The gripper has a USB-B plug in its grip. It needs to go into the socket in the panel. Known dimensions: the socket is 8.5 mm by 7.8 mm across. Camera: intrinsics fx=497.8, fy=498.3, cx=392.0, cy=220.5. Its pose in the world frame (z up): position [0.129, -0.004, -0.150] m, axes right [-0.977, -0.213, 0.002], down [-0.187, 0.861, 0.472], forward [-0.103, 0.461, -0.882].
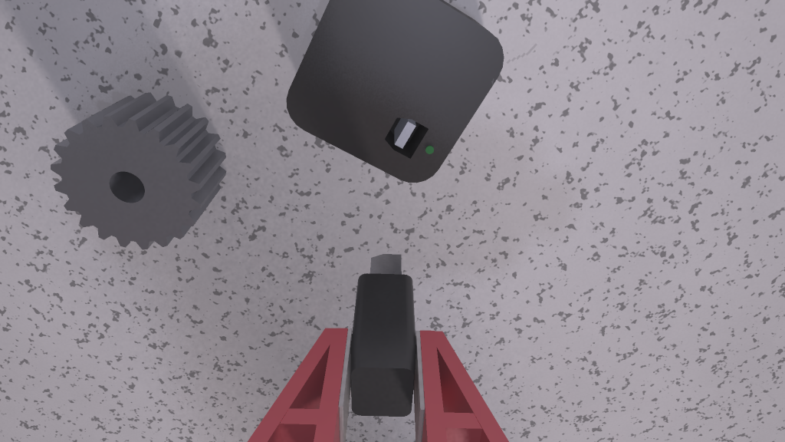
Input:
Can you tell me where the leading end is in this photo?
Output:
[385, 267]
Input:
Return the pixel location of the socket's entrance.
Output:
[405, 136]
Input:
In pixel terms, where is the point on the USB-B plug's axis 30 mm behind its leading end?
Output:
[383, 353]
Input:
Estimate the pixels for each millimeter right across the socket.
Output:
4.3
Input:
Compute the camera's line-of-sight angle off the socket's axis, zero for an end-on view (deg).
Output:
19 degrees
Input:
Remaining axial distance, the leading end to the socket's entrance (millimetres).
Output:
9.0 mm
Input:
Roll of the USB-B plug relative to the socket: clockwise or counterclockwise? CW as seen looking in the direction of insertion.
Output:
Counterclockwise
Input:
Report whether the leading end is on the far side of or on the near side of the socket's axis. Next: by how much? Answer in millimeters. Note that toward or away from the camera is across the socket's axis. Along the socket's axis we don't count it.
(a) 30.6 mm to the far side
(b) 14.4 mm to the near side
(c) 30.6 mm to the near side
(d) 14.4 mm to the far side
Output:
a
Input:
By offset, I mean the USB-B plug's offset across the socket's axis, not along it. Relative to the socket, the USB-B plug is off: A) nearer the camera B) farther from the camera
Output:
B
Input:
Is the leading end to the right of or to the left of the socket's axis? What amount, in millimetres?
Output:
Left, 5.2 mm
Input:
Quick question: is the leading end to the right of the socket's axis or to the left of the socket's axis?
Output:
Left
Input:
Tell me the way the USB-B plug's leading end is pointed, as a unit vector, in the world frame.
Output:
[0.00, -0.01, -1.00]
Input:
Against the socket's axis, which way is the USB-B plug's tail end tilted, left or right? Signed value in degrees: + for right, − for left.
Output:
0
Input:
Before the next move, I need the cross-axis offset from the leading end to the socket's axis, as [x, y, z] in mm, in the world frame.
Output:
[2.0, -31.0, 0.0]
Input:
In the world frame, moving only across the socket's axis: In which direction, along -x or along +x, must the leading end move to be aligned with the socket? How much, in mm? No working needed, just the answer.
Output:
+x, 2.0 mm
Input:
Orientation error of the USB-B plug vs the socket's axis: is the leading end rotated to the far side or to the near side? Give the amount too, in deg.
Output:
Near side, 1 degree
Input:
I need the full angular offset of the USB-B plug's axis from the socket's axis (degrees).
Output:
1 degree
